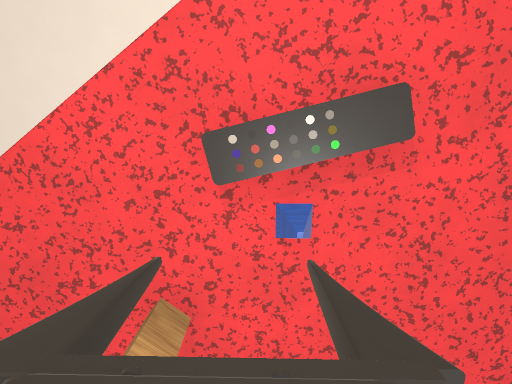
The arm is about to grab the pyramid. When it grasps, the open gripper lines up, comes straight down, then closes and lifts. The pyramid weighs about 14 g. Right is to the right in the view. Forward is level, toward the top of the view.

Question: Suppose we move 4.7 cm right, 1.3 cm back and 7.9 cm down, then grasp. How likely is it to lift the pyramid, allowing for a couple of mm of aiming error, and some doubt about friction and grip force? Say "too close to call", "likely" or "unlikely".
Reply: likely

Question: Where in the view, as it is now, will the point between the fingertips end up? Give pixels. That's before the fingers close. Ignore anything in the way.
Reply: (297, 231)
